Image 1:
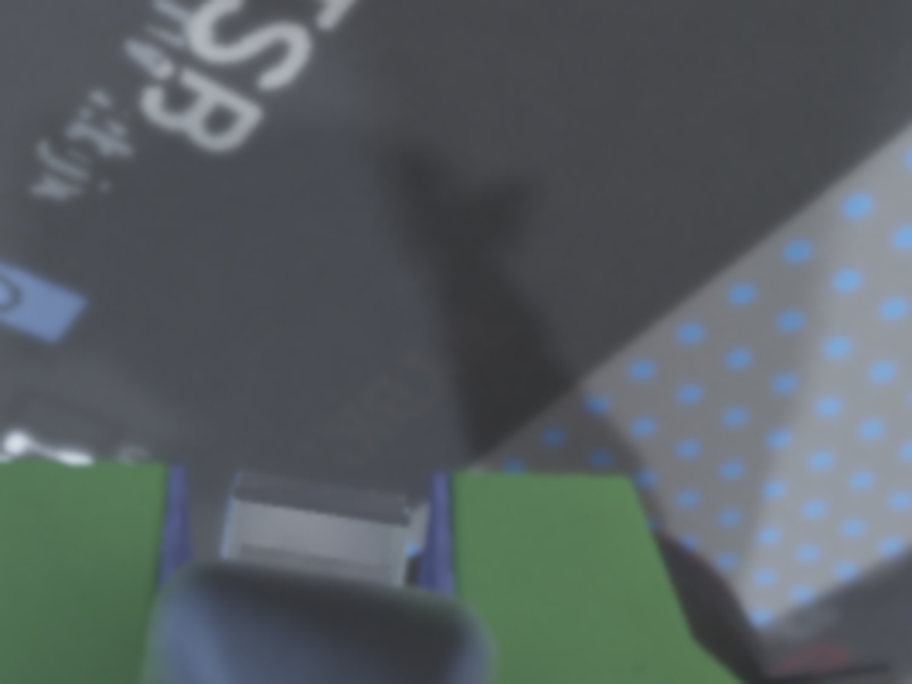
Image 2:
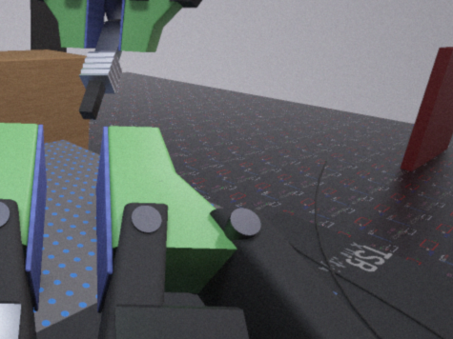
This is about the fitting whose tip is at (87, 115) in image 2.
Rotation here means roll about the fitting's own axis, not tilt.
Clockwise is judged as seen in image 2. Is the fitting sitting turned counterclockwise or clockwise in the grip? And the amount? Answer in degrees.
counterclockwise, 7°

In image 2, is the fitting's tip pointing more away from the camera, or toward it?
toward

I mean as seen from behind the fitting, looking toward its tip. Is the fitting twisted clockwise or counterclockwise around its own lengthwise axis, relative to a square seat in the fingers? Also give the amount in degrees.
clockwise, 7°
